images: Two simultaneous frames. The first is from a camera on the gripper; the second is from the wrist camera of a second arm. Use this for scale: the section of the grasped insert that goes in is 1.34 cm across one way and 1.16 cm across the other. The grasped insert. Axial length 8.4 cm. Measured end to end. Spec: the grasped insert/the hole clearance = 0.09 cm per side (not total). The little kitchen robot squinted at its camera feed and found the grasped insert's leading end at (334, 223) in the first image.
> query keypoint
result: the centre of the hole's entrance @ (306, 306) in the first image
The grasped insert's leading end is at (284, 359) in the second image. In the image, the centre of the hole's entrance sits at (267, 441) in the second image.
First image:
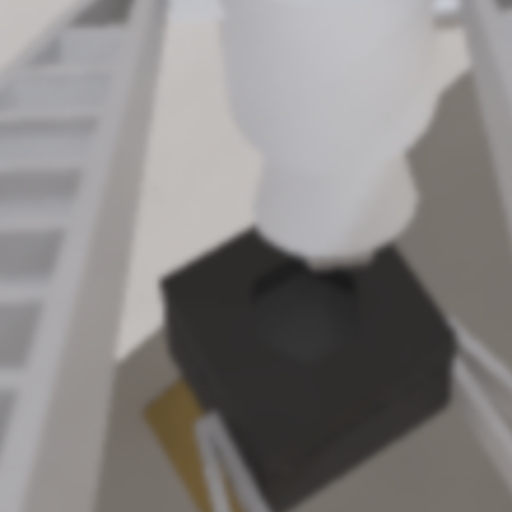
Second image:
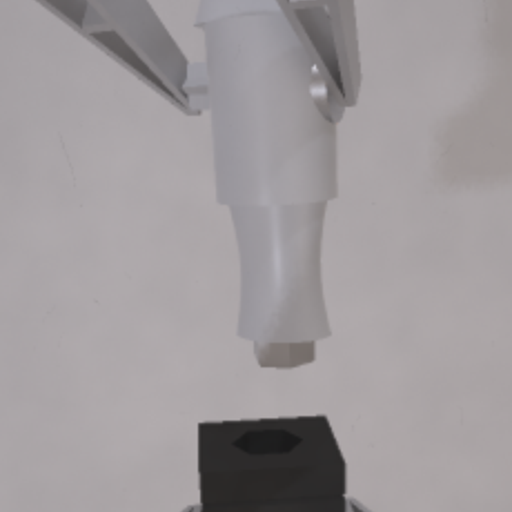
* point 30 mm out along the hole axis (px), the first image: (305, 191)
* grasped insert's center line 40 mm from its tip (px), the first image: (330, 44)
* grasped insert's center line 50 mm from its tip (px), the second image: (272, 102)
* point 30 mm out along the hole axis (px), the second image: (262, 304)
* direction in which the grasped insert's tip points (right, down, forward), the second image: [0.05, 0.94, 0.34]
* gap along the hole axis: 0.0182 m
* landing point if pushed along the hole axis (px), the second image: (286, 440)
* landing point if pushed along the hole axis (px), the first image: (333, 291)
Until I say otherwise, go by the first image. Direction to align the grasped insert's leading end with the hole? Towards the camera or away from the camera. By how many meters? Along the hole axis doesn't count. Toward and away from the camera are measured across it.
towards, 0.0021 m
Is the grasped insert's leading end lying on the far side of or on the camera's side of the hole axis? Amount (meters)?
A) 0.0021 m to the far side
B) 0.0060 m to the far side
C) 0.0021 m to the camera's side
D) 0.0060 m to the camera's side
A
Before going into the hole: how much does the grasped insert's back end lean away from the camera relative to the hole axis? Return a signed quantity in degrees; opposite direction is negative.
0
